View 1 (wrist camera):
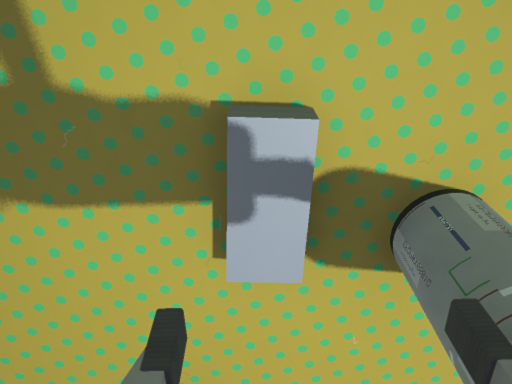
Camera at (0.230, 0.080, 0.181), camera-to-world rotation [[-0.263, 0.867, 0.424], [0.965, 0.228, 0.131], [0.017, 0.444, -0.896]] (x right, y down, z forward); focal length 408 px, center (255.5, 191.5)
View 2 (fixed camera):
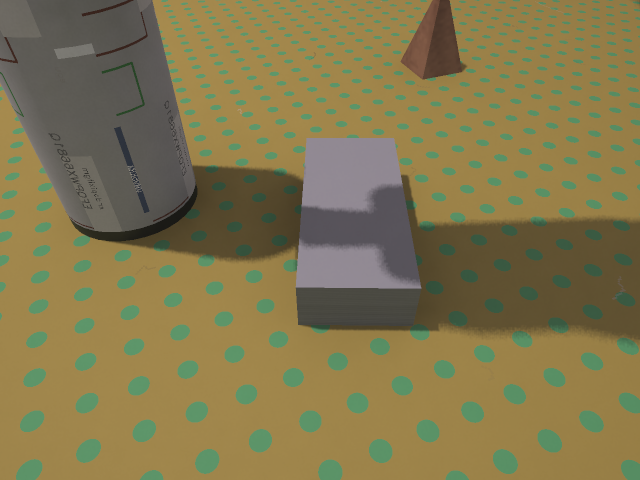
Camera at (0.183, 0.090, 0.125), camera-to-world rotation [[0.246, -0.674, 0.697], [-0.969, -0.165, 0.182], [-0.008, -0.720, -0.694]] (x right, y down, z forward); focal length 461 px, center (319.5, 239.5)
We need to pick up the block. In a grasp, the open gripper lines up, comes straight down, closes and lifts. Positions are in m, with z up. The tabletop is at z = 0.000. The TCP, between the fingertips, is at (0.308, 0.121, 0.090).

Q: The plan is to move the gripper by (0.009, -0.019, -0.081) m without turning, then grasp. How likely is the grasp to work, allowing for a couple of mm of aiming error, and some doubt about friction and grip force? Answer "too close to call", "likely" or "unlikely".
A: likely

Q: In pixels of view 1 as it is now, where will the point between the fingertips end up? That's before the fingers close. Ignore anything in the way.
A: (247, 202)

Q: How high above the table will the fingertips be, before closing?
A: 0.009 m

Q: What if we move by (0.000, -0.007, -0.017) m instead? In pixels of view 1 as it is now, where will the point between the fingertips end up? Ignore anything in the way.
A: (287, 277)

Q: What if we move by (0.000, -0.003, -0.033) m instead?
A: (294, 252)
